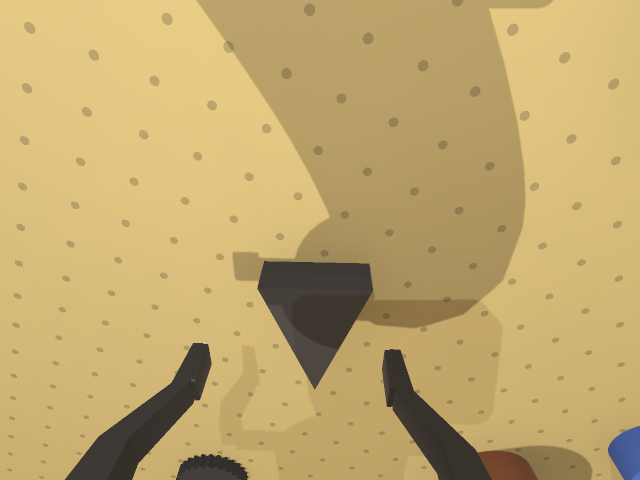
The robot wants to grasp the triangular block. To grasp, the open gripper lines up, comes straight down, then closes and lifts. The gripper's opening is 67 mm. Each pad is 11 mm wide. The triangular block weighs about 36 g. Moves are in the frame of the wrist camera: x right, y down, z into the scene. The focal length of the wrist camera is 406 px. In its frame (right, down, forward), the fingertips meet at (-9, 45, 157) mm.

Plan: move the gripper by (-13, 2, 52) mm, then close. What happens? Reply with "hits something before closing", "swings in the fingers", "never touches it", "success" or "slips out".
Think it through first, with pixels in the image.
Open fingertips: (212, 329) and (342, 334)
Their height above the table: 14 mm
Way in: a finger hits the triangular block at (344, 337).
Answer: hits something before closing
